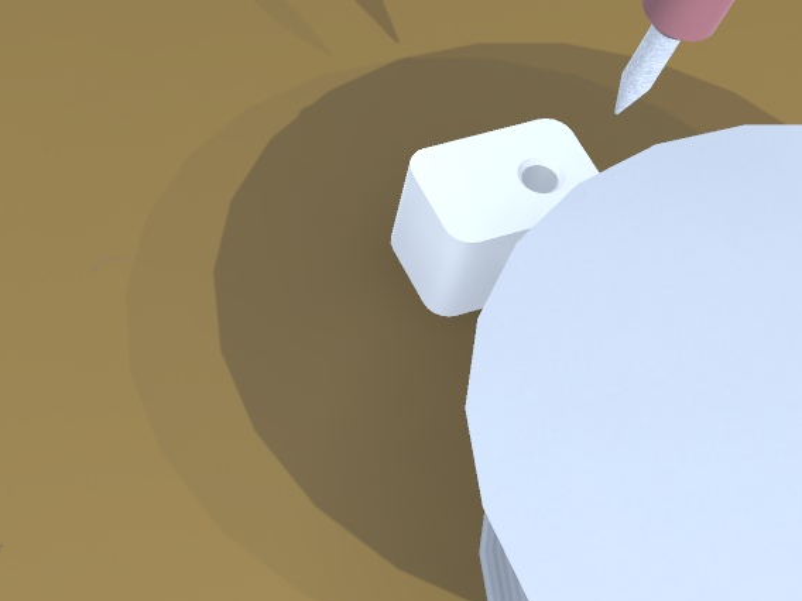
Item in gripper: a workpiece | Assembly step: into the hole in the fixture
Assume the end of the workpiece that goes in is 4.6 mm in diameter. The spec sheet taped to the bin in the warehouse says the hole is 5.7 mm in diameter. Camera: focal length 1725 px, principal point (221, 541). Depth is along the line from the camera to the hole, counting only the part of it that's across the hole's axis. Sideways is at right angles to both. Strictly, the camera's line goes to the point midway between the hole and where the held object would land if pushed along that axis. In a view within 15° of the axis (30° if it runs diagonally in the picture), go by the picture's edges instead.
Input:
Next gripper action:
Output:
Swing the workpiece's rear end 8° left, pivoting on its tip. Move the workpiece 7 mm left and 3 mm towards the camera. Then slide it straight in.
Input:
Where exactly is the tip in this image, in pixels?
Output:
(616, 112)
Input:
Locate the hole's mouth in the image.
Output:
(541, 175)
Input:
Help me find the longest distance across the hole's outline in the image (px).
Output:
37 px
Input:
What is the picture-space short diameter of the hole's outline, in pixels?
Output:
27 px
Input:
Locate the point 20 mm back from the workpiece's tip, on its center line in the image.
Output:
(677, 14)
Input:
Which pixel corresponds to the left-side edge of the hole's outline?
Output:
(523, 169)
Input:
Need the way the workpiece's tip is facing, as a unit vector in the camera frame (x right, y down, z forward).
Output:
[-0.22, 0.45, 0.86]
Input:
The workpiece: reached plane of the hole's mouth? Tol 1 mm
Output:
No
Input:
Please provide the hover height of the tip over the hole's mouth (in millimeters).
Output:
13 mm
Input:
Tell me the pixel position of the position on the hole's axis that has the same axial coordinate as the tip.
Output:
(563, 112)
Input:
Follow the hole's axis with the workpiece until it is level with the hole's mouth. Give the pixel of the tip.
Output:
(592, 174)
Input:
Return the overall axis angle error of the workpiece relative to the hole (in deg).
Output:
8°
